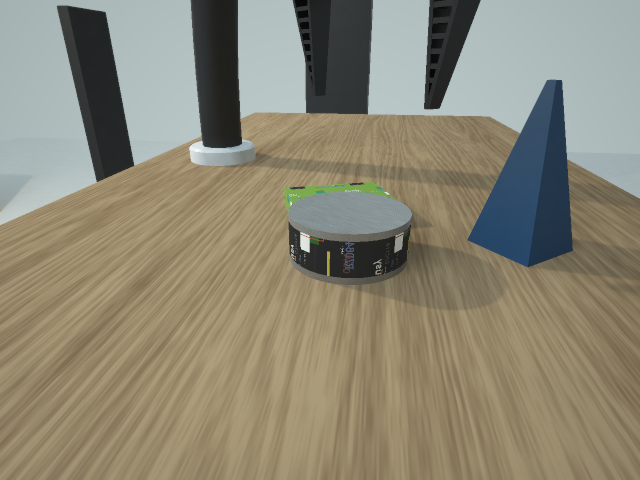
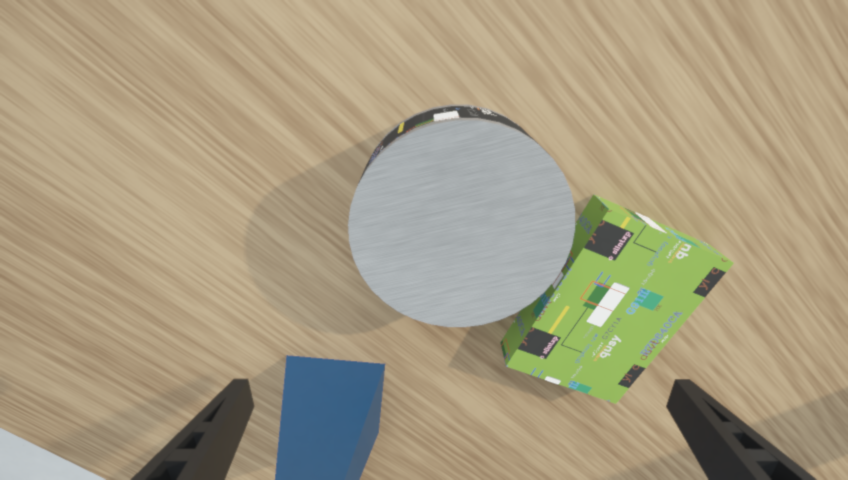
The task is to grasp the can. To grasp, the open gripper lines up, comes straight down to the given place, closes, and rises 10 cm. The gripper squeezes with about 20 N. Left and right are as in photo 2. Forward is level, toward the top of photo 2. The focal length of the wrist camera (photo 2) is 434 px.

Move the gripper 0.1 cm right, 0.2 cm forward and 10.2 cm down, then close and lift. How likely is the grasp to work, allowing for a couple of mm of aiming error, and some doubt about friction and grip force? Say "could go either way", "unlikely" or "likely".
likely

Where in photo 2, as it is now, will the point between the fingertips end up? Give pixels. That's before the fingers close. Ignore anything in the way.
(446, 217)

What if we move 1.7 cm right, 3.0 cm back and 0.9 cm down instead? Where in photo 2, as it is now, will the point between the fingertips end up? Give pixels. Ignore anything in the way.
(514, 447)

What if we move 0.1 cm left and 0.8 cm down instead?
(456, 369)

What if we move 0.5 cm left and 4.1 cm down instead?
(435, 295)

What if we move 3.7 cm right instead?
(617, 392)

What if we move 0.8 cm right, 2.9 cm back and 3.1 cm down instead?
(474, 388)

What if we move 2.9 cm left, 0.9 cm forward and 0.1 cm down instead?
(335, 357)

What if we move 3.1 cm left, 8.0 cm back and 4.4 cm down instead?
(369, 458)
